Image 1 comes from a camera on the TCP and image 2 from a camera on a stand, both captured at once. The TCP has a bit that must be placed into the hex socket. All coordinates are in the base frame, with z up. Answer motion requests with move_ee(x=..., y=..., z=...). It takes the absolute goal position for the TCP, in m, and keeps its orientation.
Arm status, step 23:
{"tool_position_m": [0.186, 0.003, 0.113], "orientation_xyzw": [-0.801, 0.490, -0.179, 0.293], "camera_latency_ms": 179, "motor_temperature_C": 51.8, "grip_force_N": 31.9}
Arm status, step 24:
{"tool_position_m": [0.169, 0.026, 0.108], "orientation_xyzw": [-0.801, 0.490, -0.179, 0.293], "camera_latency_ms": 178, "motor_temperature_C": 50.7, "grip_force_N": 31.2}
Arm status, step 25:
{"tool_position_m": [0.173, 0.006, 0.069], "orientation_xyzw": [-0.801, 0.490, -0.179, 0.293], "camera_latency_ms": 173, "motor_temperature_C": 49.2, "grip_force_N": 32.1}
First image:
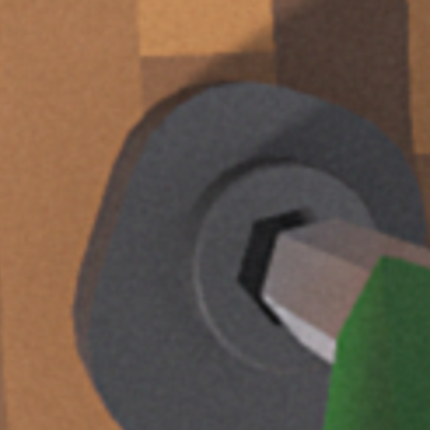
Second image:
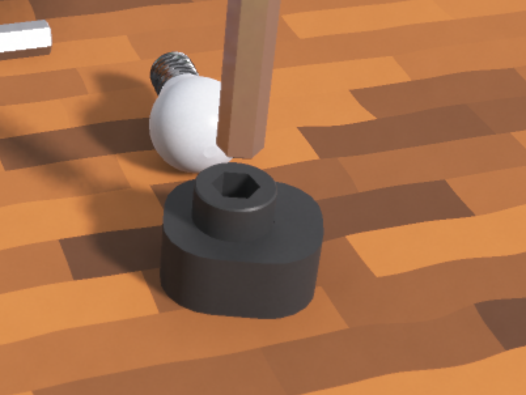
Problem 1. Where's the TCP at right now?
[0.173, 0.006, 0.069]
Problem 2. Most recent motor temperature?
49.2 C
